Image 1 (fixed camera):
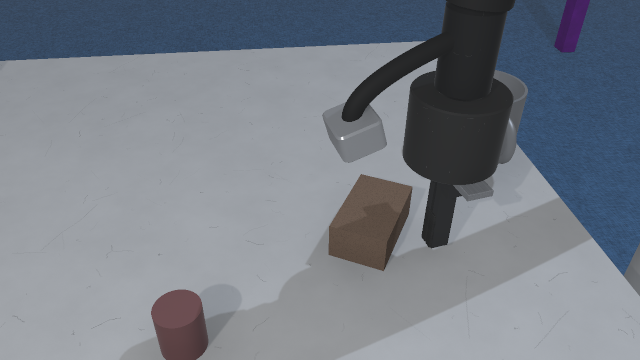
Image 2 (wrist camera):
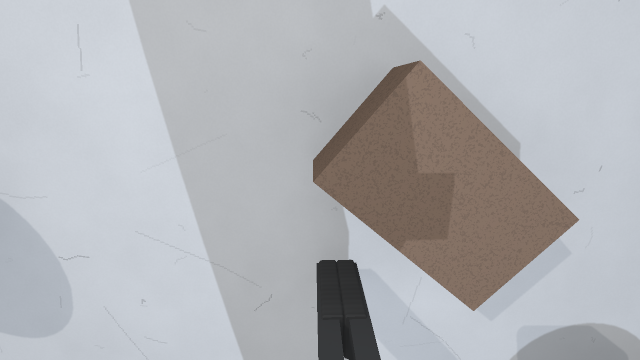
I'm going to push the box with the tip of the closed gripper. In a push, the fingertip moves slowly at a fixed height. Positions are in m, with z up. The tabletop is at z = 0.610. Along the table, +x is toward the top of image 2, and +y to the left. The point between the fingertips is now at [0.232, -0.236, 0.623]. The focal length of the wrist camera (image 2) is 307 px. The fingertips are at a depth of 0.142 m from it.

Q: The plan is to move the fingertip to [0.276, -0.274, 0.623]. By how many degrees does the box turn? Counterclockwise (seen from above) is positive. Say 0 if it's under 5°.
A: 0
